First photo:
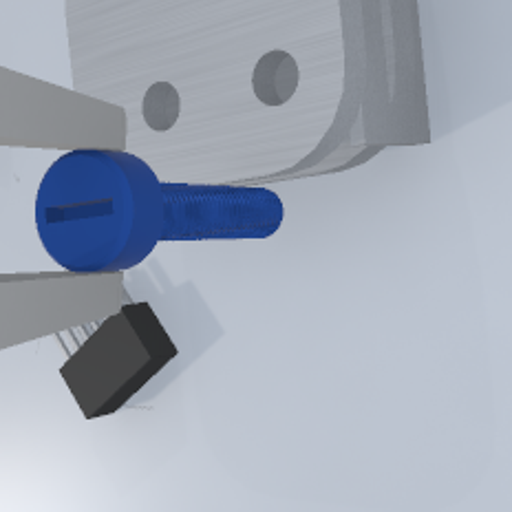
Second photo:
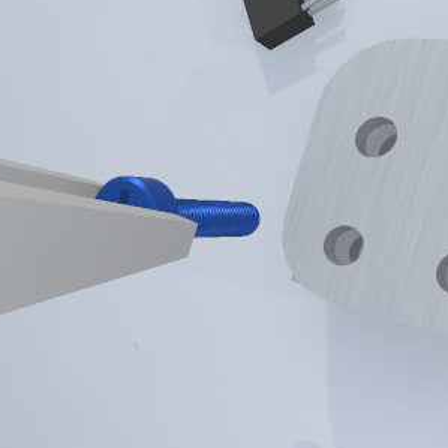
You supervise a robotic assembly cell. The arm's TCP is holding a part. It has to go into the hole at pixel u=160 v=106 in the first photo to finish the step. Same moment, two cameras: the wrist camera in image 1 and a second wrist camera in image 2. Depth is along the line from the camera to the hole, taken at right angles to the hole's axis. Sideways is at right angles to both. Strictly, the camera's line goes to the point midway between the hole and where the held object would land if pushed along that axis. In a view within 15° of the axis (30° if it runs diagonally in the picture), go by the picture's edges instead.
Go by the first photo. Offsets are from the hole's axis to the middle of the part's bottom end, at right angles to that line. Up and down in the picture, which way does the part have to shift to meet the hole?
Up
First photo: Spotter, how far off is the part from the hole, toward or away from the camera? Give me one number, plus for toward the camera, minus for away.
+32.2 mm
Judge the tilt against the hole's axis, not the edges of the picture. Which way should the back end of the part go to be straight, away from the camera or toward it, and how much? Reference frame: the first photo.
Away from the camera, 7 degrees.
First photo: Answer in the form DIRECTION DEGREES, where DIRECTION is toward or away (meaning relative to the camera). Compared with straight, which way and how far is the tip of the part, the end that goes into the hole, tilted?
away 7
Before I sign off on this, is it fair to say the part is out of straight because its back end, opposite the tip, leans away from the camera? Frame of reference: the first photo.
No
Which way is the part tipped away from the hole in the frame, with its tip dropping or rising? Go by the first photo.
dropping
